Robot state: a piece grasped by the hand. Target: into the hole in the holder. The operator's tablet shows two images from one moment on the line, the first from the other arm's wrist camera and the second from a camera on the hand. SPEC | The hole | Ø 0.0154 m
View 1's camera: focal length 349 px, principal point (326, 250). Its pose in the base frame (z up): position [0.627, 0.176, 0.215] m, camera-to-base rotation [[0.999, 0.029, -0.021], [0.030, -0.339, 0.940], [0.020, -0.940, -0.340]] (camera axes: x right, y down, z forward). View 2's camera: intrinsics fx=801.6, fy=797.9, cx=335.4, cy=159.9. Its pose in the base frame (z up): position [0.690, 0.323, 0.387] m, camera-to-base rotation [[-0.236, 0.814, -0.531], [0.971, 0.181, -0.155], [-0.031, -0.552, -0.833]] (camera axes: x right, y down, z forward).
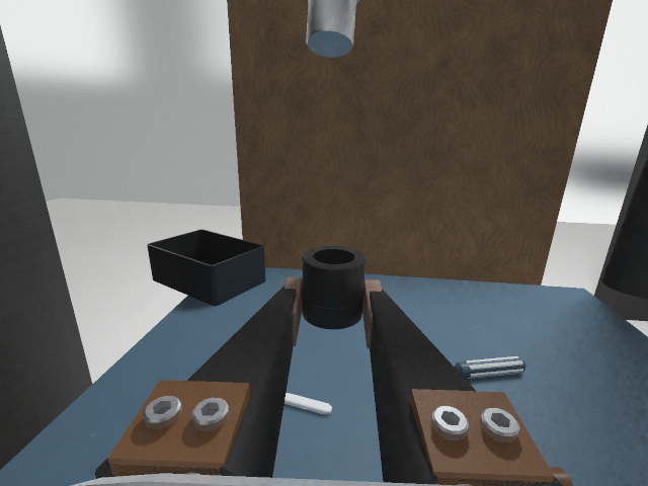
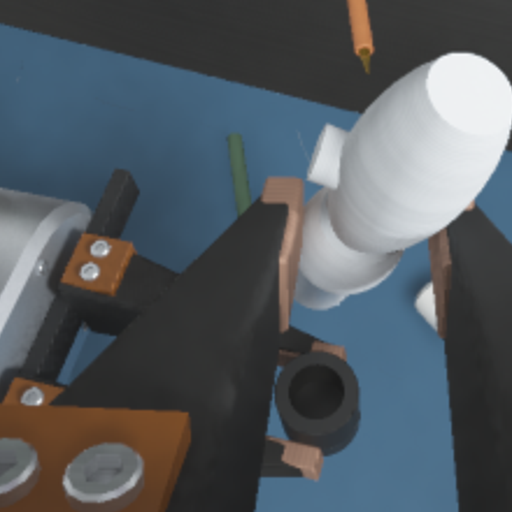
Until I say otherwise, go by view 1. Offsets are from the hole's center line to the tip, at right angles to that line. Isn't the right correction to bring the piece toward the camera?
Yes

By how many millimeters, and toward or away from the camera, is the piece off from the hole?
3 mm away from the camera.

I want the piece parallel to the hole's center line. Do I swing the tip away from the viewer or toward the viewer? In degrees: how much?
Away, 20°

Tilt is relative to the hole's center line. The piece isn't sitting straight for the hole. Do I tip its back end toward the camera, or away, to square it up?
Toward

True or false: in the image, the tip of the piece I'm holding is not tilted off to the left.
False

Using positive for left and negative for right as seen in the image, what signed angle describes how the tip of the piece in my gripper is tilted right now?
2°
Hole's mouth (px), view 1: (333, 256)
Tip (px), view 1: (329, 44)
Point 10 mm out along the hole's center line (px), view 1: (334, 230)
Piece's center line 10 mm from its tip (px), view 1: (331, 12)
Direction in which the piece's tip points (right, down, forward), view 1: [-0.07, 1.00, 0.01]
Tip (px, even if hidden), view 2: (316, 275)
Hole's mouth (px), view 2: (316, 391)
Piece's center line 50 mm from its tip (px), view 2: (403, 173)
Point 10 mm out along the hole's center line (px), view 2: (314, 379)
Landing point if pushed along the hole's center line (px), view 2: (331, 383)
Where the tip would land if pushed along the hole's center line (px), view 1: (325, 252)
